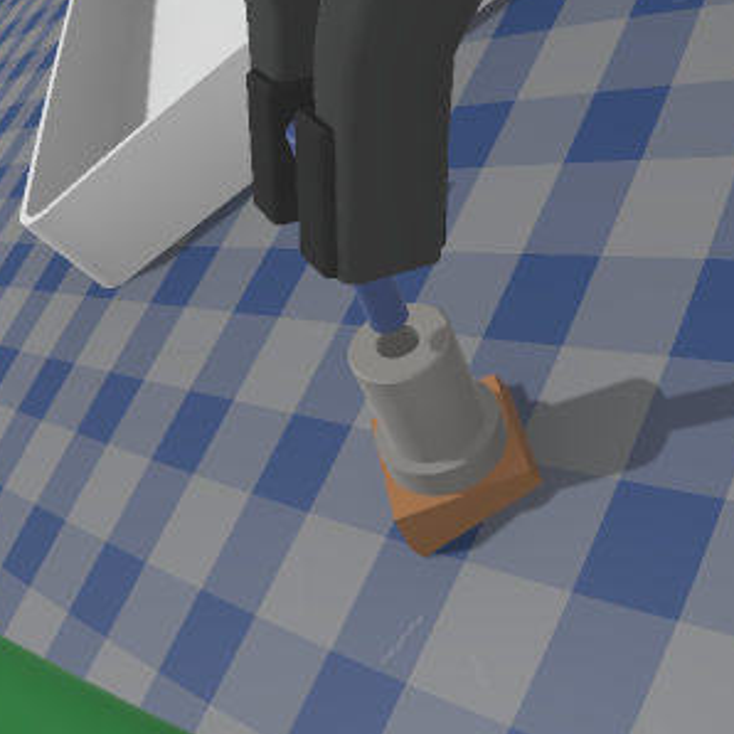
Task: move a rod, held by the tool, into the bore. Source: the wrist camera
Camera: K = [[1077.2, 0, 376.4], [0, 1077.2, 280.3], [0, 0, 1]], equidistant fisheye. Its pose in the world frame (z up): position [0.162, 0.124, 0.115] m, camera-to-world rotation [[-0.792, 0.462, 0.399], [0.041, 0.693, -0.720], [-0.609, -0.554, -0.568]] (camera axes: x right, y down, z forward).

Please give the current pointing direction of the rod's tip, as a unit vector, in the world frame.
[0.37, -0.06, -0.93]
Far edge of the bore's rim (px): (392, 326)
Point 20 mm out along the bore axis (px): (346, 227)
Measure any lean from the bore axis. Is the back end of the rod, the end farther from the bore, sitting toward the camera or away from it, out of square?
Toward the camera
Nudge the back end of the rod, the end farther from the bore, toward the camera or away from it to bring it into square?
Away from it
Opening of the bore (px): (398, 340)
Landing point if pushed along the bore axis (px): (400, 342)
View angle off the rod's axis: 42 degrees
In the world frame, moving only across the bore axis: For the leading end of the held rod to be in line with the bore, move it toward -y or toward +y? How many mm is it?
-y, 0.5 mm
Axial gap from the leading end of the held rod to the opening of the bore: 4.5 mm
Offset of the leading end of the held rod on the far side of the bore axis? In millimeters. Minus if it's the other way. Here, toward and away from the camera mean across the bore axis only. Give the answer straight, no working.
-0.6
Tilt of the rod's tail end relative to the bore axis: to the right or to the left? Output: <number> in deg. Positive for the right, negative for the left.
+1
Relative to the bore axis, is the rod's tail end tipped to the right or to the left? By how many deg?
Right, 1 degree
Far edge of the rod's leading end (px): (383, 305)
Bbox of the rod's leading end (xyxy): [369, 303, 409, 335]
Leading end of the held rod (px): (389, 319)
